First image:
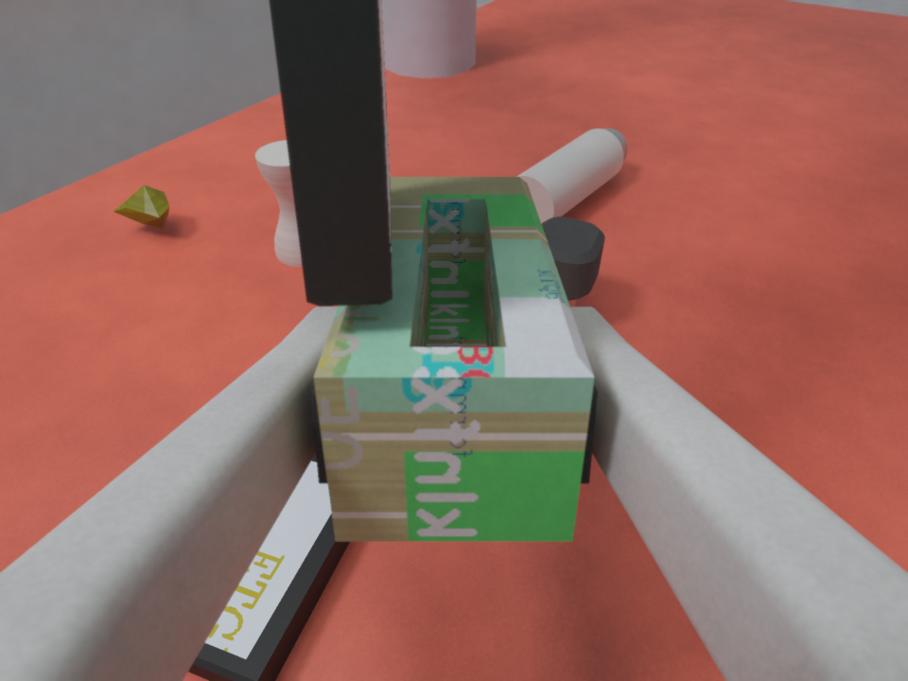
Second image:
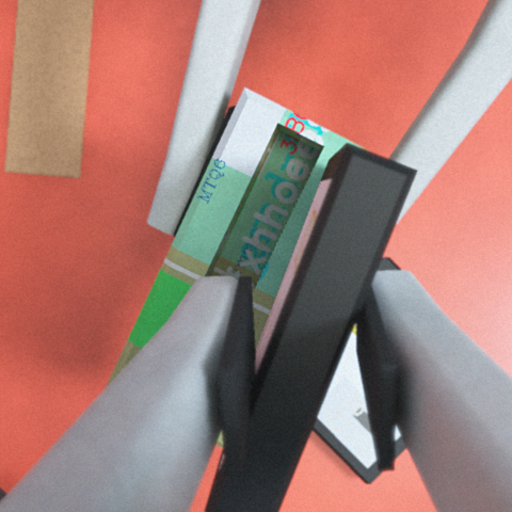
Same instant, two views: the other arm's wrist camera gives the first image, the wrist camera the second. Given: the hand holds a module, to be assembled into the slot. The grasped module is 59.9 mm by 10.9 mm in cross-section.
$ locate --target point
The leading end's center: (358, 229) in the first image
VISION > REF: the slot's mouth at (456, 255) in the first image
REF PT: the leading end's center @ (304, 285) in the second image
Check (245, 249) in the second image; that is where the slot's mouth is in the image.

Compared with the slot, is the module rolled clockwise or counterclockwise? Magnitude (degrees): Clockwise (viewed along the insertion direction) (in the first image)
Counterclockwise, 5.3°
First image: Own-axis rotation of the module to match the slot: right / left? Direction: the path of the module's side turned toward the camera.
Left
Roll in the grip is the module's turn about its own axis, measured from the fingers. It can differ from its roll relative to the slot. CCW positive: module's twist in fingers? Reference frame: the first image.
-23.0°
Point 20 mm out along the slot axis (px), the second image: (239, 257)
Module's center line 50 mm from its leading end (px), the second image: (305, 325)
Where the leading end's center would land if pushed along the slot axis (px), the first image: (360, 252)
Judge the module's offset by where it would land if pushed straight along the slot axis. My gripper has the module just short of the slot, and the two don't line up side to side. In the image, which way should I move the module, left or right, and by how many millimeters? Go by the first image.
Right, 16.5 mm
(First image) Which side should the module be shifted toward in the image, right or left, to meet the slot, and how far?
Right, 16.5 mm
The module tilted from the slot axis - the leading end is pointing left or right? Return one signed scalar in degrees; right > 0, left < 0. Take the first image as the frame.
-0.3
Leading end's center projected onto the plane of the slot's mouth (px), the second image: (303, 283)
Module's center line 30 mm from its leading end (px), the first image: (344, 33)
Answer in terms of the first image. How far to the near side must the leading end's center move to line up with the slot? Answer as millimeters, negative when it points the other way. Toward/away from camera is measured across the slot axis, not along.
+2.4
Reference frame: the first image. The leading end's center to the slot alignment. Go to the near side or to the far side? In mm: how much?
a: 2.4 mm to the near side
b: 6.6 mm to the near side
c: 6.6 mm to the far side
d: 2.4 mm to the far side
a
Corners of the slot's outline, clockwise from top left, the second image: (277, 122), (324, 146), (215, 369), (170, 347)
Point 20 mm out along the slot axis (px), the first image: (457, 134)
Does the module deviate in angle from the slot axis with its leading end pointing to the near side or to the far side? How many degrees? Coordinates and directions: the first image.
Near side, 0.1°
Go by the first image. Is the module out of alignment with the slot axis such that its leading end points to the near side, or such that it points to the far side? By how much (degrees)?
Near side, 0.1°
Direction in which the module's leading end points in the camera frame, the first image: [0.00, 0.87, 0.50]
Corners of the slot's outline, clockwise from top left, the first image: (426, 199), (485, 199), (506, 346), (409, 346)
